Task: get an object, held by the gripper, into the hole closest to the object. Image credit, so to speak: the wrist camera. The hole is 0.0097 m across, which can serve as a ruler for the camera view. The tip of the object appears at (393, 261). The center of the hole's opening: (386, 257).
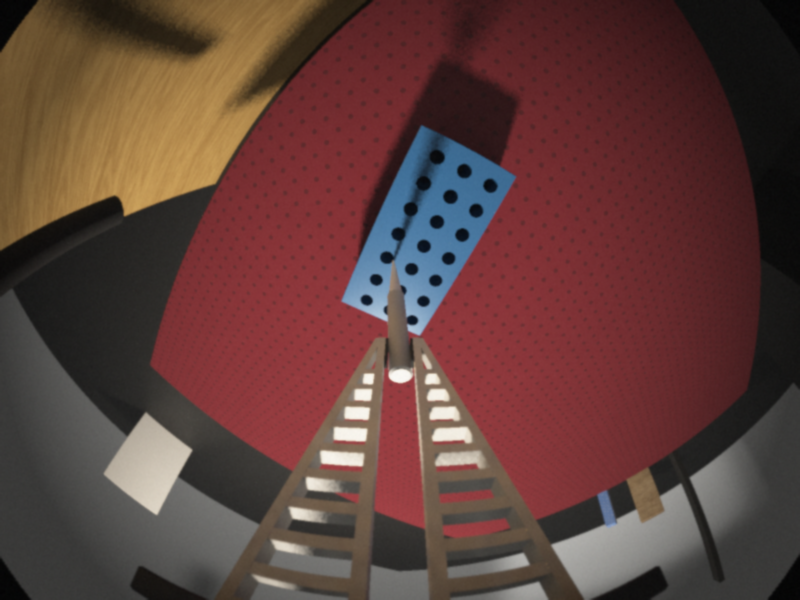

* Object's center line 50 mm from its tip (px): (395, 299)
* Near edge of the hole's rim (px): (388, 251)
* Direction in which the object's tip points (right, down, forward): [-0.04, -0.54, 0.84]
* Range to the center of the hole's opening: 20.4 cm
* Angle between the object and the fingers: 11 deg
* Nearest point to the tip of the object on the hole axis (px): (386, 257)
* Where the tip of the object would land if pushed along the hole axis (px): (393, 261)
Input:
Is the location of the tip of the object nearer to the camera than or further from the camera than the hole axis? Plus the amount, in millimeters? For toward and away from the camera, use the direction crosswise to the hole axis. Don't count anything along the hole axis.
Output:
Further, 1 mm
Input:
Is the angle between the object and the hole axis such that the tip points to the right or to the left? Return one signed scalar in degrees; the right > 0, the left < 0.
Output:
-8
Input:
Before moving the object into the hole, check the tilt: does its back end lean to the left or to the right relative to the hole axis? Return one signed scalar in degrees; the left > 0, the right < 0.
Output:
-8
